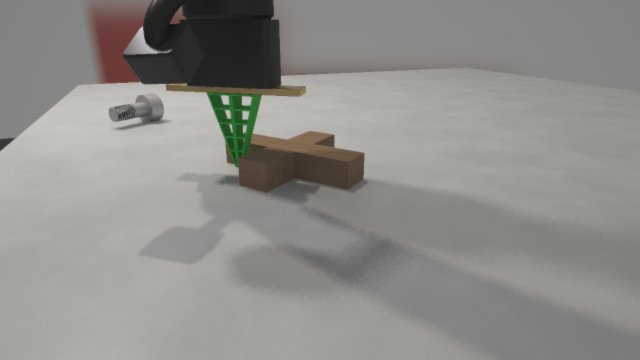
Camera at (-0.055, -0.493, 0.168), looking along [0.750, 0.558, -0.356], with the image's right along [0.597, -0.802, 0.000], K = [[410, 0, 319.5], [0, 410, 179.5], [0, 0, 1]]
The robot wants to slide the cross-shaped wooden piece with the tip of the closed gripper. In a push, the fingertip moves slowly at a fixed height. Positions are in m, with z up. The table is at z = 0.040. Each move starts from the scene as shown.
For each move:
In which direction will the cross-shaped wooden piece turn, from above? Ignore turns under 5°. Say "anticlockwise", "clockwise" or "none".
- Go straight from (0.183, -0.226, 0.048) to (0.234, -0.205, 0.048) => clockwise
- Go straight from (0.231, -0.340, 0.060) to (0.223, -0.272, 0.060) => none
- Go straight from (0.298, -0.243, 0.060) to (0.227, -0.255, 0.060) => none
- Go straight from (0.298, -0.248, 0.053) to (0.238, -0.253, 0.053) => none
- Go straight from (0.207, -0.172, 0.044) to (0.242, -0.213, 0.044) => clockwise
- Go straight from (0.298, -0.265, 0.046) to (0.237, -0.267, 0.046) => clockwise
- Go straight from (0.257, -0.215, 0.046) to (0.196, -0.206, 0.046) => anticlockwise
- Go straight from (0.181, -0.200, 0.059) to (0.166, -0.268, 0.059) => anticlockwise
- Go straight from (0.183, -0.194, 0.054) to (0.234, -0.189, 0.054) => clockwise
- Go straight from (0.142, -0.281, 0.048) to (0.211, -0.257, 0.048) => none
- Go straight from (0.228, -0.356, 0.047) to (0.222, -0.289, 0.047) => none
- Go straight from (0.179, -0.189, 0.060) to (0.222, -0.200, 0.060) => clockwise
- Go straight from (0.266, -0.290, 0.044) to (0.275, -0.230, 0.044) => anticlockwise
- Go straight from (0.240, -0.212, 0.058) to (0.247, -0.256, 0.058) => clockwise
